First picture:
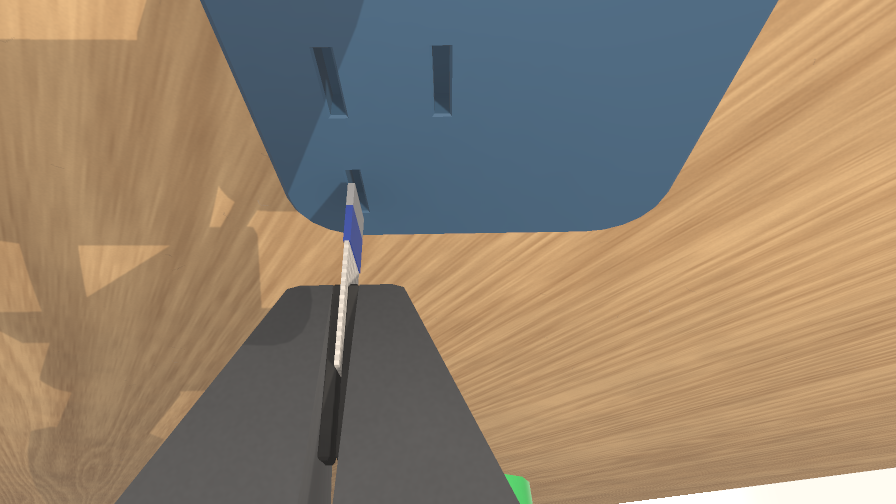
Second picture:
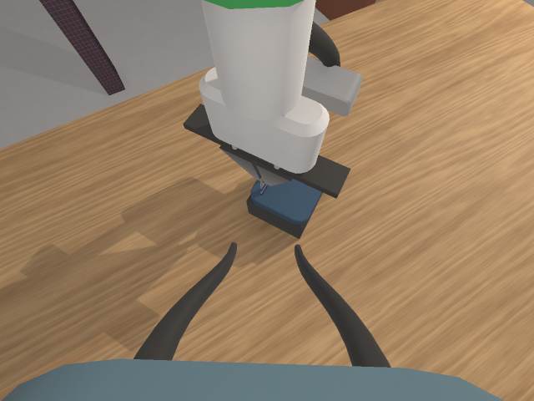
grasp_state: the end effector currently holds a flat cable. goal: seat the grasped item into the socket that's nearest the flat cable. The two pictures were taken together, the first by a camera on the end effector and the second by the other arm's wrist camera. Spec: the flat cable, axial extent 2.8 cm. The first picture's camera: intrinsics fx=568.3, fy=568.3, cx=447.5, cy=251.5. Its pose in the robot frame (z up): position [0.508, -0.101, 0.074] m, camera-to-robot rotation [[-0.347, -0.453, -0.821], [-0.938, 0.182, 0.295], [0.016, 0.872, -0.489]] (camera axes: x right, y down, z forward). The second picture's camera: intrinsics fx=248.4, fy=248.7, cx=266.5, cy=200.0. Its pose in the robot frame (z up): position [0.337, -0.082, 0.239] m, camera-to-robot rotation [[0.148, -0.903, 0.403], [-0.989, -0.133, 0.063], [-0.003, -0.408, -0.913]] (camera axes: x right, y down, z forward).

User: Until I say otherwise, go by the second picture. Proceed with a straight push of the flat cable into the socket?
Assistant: Yes. It's lined up and straight, so push it straight in.

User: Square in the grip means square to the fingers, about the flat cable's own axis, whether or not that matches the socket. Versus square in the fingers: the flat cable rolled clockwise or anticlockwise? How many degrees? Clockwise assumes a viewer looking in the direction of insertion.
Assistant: 0.0°
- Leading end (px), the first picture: (356, 202)
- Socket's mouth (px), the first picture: (357, 192)
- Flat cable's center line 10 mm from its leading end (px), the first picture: (352, 257)
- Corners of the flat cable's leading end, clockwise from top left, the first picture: (347, 182), (354, 182), (363, 219), (357, 219)
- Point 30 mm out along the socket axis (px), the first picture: (343, 377)
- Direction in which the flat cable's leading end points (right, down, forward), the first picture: [-0.02, -0.87, 0.49]
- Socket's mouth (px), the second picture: (263, 190)
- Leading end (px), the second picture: (263, 189)
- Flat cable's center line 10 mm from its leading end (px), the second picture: (263, 184)
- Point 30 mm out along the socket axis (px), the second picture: (263, 174)
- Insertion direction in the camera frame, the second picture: [0.00, 0.41, 0.91]
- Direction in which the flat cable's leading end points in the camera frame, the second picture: [0.00, 0.41, 0.91]
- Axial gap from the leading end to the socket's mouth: 2 mm
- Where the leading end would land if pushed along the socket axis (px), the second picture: (263, 190)
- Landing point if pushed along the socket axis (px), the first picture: (357, 192)
